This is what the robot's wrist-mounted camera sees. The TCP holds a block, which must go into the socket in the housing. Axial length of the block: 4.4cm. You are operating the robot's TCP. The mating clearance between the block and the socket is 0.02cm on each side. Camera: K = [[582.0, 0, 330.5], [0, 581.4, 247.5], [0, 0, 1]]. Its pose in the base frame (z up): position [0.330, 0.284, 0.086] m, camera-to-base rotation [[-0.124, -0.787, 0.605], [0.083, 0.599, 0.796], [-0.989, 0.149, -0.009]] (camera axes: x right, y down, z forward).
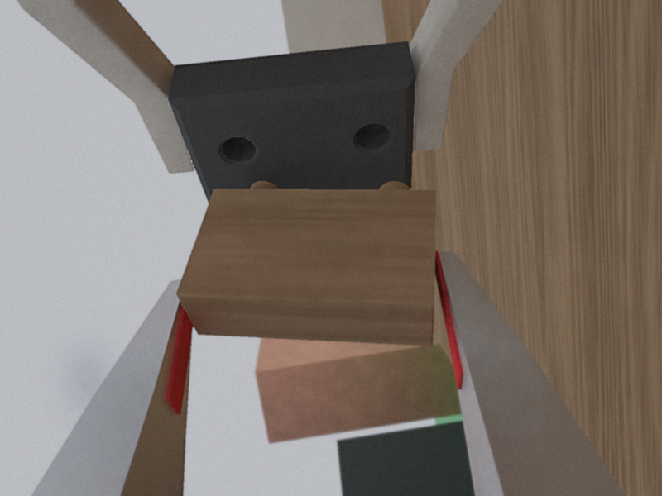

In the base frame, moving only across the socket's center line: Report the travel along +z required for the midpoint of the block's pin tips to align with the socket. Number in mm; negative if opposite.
5
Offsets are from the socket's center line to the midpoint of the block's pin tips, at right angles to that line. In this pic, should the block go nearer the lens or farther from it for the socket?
Nearer
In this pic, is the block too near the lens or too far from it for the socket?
Too far
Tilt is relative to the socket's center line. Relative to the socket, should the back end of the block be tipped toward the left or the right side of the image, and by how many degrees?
Toward the right side, 9.5 degrees
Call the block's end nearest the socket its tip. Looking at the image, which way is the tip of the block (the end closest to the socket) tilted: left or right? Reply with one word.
right
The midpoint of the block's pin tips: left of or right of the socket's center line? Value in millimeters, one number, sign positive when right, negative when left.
6
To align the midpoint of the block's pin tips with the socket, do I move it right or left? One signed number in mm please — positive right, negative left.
-6
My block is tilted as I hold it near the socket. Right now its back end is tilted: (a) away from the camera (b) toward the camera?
b
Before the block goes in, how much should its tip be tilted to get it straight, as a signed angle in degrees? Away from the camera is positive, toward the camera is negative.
-2.9°
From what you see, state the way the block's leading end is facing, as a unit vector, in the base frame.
[0.97, 0.06, -0.24]
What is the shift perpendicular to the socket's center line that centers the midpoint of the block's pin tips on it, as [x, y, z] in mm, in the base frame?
[0.4, -11.6, 5.2]
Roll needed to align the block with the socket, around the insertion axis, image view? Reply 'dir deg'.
cw 1.6
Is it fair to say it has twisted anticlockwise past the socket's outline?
Yes
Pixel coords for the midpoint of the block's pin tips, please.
(329, 190)
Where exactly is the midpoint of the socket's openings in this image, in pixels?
(305, 145)
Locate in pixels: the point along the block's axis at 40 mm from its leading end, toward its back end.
(308, 307)
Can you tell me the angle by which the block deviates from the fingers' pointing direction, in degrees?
9.3°
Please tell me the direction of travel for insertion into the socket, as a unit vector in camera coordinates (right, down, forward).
[-0.04, -0.80, 0.60]
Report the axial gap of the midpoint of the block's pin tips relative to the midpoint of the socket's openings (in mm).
7 mm
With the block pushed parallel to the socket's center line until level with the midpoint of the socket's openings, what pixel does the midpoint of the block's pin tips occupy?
(328, 173)
